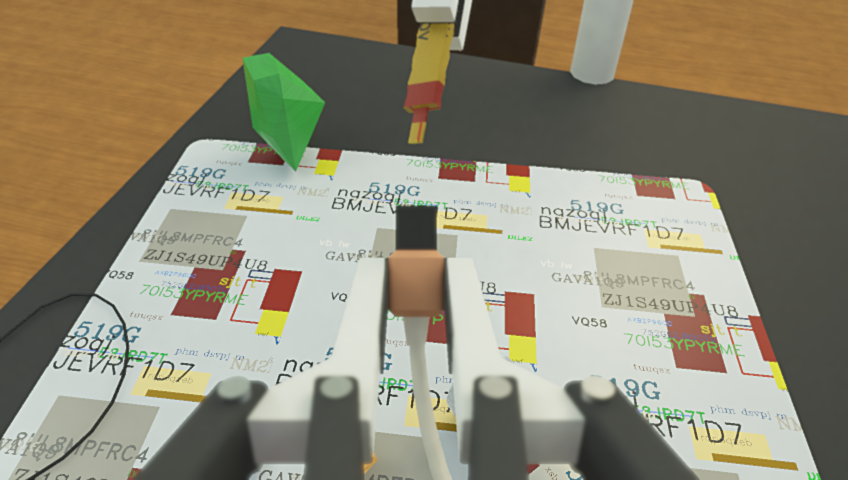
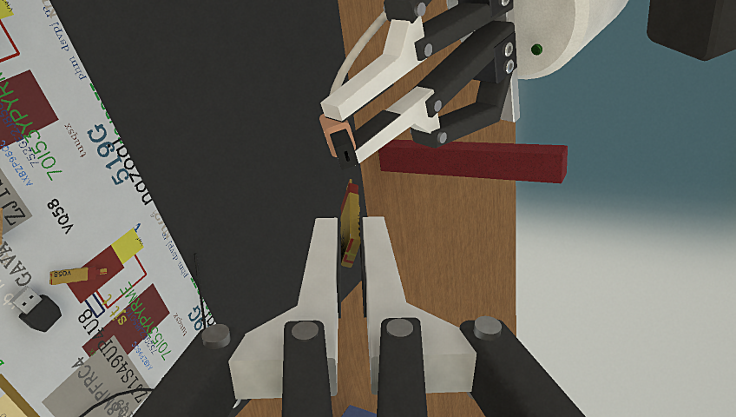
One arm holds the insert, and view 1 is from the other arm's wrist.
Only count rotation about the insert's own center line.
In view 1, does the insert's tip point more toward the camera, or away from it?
toward
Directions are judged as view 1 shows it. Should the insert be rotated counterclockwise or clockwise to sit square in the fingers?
clockwise
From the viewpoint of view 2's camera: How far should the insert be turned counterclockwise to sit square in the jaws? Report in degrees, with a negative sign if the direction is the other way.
18
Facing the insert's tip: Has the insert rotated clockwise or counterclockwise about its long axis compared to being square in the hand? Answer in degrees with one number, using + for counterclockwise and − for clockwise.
18
